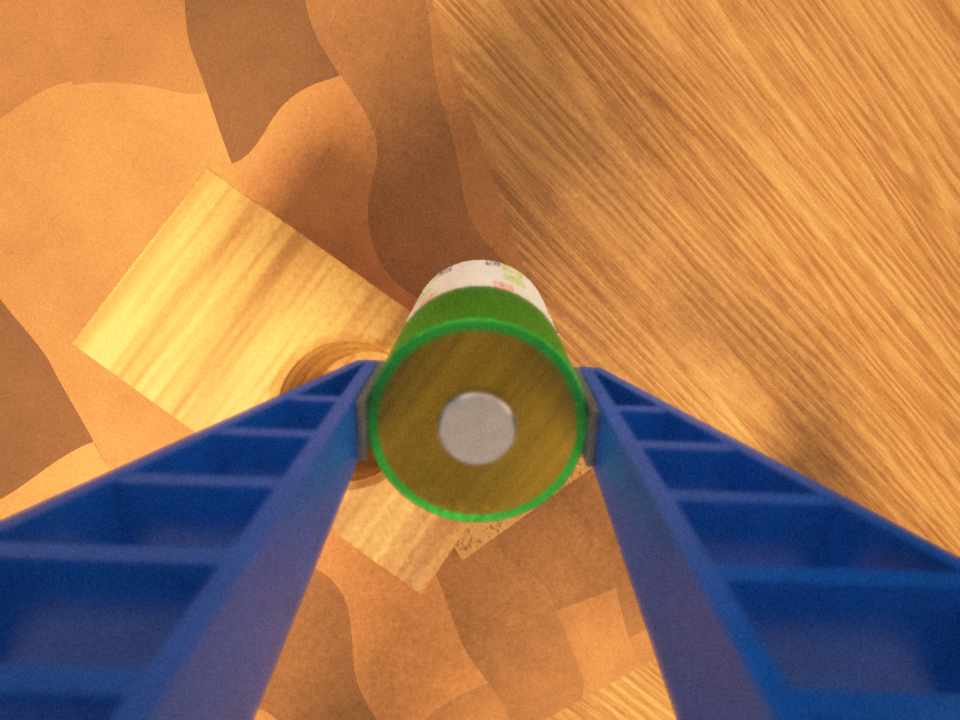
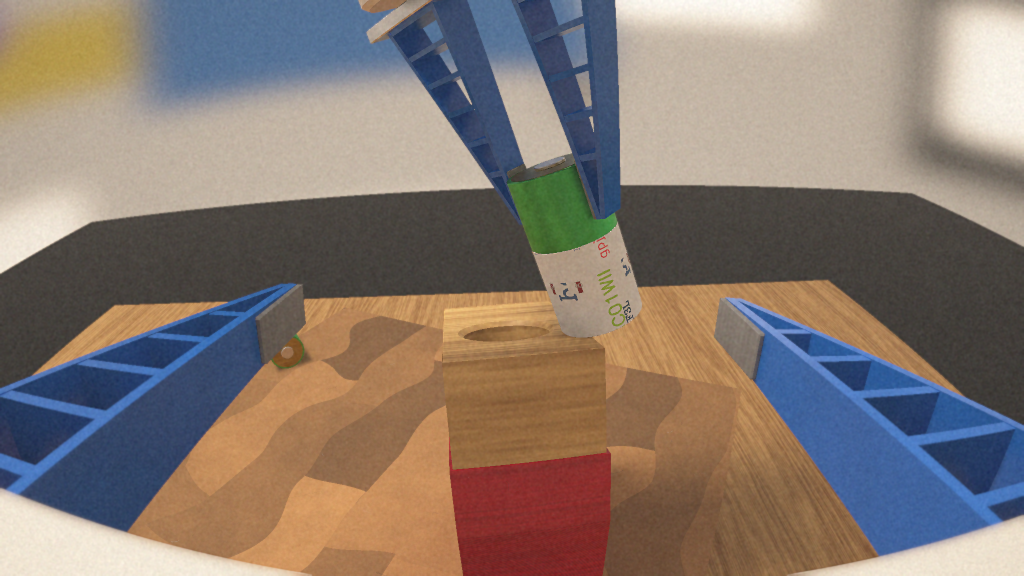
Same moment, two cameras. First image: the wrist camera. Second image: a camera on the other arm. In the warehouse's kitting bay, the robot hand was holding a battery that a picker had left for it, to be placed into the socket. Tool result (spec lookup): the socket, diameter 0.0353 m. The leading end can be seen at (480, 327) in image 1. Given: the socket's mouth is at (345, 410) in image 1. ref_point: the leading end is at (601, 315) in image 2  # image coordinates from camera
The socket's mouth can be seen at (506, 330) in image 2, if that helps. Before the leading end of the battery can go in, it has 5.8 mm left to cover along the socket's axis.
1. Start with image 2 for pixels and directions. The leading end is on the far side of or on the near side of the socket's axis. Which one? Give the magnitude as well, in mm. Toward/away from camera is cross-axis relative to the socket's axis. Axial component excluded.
8.8 mm to the near side
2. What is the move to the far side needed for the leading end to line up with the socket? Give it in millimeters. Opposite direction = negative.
8.8
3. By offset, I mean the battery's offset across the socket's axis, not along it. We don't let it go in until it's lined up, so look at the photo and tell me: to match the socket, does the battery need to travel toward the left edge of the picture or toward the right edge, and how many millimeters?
Toward the left edge, 37.8 mm
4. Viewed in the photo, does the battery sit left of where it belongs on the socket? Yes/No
No
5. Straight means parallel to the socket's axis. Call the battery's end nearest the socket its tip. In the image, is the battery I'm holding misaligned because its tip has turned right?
Yes
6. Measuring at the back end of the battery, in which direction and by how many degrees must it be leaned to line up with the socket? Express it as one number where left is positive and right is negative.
-16°
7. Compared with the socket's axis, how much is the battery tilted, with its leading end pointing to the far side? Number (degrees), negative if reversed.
14
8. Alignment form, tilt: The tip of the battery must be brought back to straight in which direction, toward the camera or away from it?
The tip must be brought back 14° toward the camera.
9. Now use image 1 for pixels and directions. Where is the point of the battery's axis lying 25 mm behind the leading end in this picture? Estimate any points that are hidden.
(479, 357)
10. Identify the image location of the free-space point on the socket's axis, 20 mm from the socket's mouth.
(328, 411)
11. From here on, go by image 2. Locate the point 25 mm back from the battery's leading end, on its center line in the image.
(581, 257)
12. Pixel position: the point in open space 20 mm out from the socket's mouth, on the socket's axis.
(503, 281)
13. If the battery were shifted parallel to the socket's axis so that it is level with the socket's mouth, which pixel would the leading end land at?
(601, 329)
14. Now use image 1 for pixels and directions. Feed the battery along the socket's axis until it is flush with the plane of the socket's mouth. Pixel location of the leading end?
(479, 330)
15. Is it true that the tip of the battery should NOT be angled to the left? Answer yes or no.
no
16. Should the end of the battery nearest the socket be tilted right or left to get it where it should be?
left
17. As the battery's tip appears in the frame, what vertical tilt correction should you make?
Tip tilted down
